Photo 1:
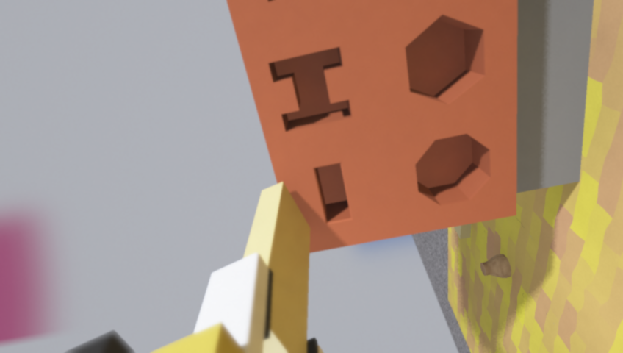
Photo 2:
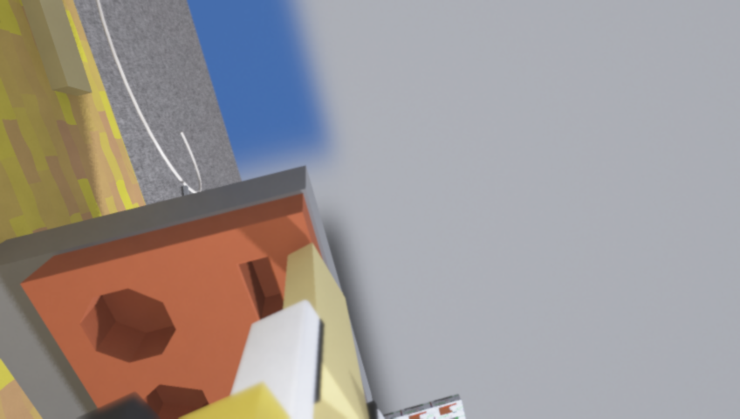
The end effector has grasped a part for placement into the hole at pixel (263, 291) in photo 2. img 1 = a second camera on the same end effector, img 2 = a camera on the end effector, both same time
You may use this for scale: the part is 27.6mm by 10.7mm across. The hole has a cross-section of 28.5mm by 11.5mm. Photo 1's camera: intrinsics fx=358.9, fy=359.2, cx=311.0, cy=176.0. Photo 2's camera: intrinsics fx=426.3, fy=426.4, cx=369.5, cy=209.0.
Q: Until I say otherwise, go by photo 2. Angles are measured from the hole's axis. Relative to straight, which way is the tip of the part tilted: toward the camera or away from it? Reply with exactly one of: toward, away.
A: away
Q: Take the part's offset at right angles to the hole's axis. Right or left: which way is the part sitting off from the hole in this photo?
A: right
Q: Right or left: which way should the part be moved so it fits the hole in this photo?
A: left
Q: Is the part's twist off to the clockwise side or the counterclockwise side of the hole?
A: counterclockwise
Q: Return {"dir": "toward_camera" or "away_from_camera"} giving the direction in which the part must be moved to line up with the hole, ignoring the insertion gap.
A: {"dir": "away_from_camera"}
